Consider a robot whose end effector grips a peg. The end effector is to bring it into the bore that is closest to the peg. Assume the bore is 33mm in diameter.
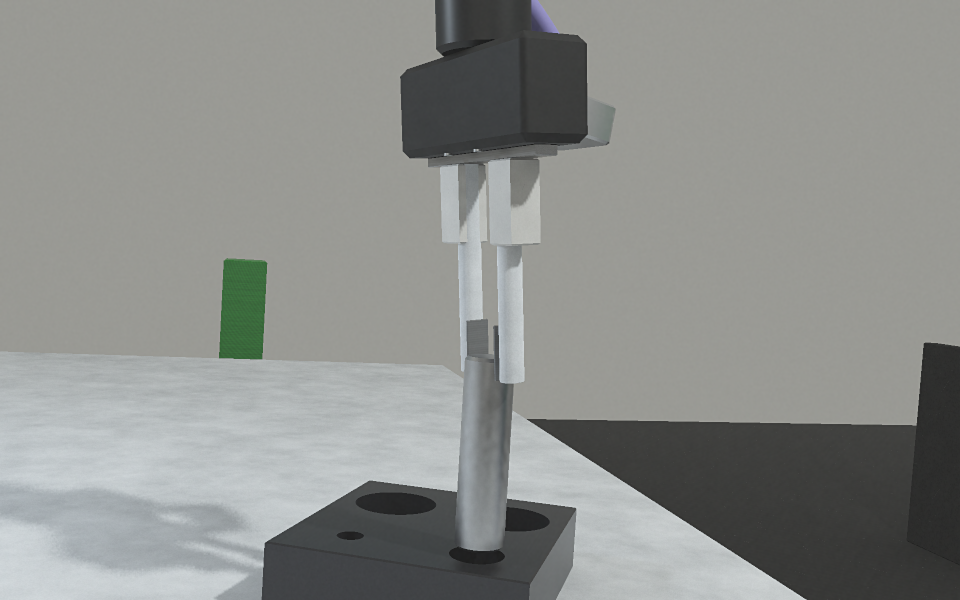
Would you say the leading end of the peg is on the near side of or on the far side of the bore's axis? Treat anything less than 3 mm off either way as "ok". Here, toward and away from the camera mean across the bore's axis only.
ok
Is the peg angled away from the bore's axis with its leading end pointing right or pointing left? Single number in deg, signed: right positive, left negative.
0
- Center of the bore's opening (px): (476, 554)
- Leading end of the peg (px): (479, 546)
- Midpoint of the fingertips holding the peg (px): (491, 375)
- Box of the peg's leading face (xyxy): [457, 539, 500, 553]
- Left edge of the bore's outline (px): (448, 552)
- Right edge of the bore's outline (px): (504, 556)
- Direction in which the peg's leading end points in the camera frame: [-0.06, 1.00, 0.05]
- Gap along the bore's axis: 6 mm
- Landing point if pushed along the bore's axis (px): (478, 555)
